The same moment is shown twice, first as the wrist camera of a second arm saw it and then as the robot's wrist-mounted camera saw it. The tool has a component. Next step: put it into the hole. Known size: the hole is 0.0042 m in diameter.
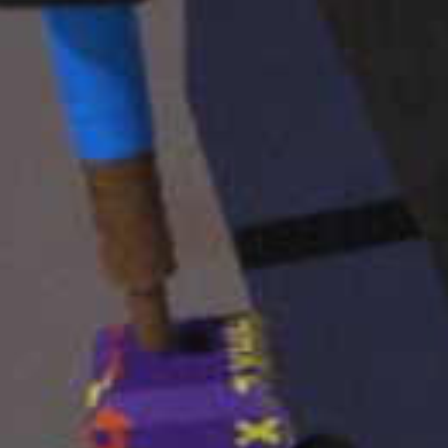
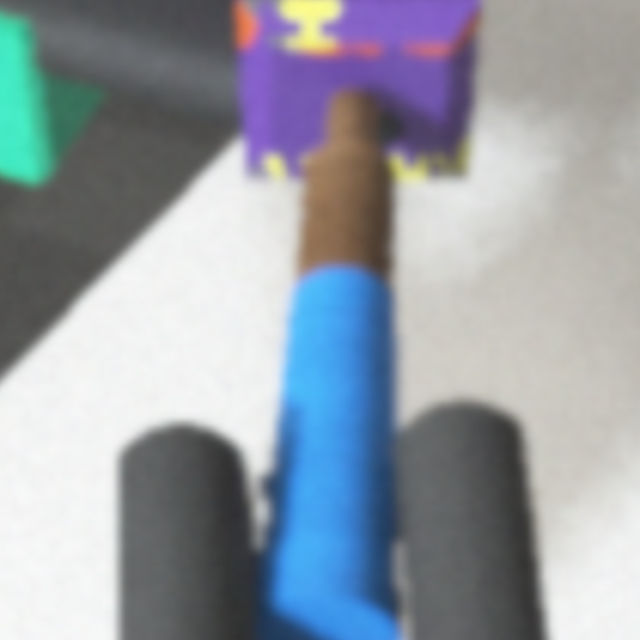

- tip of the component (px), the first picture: [155, 340]
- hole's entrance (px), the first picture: [198, 343]
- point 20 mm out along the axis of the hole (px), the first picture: [178, 148]
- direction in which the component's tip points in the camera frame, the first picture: [0.15, 0.87, 0.47]
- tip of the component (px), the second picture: [353, 106]
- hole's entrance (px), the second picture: [374, 130]
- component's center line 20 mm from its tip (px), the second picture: [343, 302]
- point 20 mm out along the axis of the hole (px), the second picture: [380, 336]
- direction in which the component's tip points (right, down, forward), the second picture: [0.02, -0.63, 0.78]
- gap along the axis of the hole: 1.7 mm
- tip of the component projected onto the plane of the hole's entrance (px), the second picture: [353, 90]
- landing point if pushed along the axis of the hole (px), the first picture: [157, 355]
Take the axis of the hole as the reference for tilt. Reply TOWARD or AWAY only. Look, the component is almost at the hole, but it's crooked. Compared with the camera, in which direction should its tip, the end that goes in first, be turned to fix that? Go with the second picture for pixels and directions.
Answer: TOWARD
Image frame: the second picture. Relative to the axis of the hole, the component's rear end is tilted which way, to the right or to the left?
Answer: left
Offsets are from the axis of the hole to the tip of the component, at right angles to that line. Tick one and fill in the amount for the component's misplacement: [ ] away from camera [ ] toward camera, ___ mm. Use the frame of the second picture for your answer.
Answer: Toward camera, 4.0 mm
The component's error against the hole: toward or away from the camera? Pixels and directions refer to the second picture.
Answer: Toward
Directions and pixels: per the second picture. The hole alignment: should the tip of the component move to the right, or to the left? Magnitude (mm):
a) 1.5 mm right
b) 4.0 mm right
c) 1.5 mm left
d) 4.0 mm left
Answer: a
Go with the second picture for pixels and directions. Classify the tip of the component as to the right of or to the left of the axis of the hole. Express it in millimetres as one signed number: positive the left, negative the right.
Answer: 1.5
